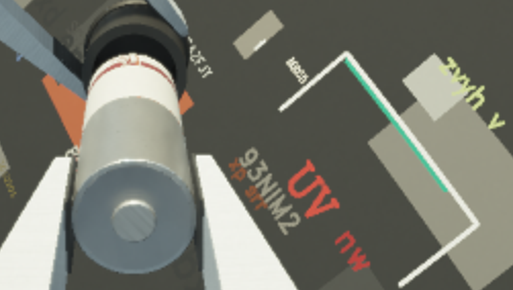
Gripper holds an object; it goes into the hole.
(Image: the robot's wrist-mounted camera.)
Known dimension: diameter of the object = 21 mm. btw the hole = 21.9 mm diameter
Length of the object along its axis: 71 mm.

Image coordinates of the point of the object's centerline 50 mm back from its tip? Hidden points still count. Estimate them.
(133, 174)

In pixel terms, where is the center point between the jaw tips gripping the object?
(133, 186)

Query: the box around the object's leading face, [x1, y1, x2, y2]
[88, 54, 176, 138]

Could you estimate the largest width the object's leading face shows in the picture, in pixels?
88 px

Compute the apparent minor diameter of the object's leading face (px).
84 px

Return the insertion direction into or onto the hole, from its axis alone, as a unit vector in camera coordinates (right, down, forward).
[0.02, -0.35, 0.94]

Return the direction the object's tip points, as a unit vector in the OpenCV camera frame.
[-0.02, -0.35, 0.94]

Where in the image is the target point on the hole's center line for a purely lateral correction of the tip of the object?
(132, 96)

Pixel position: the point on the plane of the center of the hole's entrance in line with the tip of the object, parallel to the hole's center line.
(134, 75)

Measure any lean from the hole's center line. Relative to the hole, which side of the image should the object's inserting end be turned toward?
Right

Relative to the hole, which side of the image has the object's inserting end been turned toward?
Left
